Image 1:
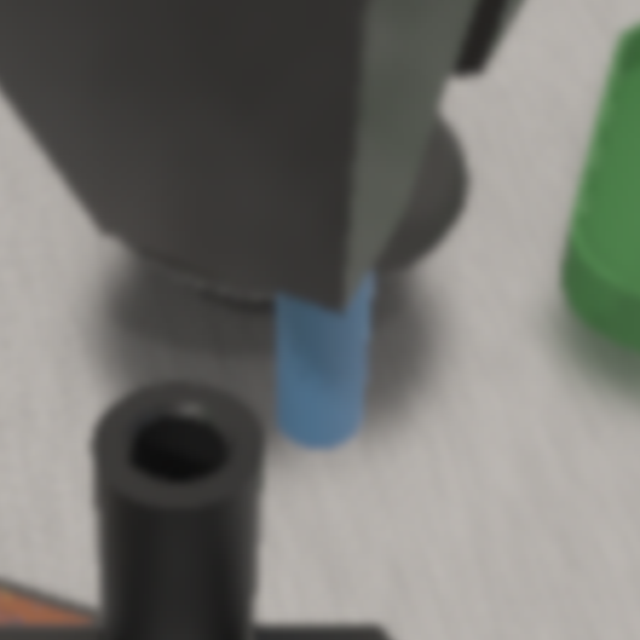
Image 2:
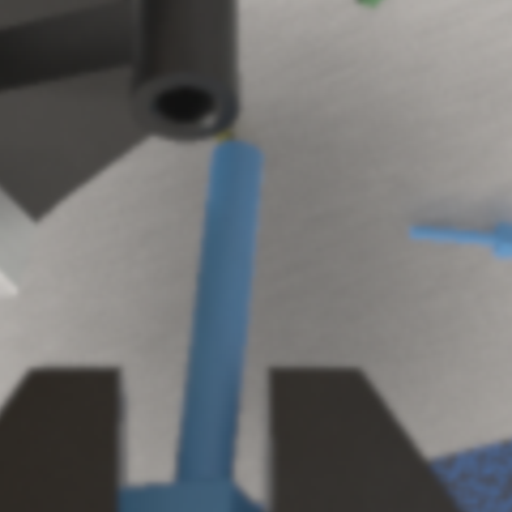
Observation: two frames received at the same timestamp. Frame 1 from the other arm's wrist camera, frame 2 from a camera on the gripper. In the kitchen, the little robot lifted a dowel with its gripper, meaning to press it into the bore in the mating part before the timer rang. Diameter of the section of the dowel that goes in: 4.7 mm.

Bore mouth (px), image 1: (178, 442)
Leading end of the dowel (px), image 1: (319, 416)
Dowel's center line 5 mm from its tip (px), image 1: (321, 355)
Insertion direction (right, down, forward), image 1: [0.00, 0.63, 0.78]
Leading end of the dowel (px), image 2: (237, 156)
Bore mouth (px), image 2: (185, 108)
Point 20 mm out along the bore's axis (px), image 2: (184, 308)
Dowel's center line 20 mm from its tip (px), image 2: (217, 350)
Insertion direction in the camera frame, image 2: [0.00, -0.88, 0.47]
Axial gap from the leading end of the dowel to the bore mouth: 0.4 mm
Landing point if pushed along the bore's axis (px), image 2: (237, 153)
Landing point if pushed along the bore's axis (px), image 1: (318, 421)
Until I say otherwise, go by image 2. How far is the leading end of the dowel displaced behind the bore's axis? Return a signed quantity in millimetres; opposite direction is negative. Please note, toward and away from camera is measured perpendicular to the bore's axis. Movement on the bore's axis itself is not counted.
6.5
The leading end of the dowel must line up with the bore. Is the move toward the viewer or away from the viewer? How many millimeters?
6.5 mm toward
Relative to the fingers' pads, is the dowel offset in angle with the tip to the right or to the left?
Right
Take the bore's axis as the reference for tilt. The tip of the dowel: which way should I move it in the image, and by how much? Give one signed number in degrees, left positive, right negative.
6°
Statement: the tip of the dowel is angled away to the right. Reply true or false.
true
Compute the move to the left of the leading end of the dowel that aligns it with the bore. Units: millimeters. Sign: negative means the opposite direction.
4.6
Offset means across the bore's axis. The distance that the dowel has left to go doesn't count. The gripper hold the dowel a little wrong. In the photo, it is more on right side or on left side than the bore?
Right side
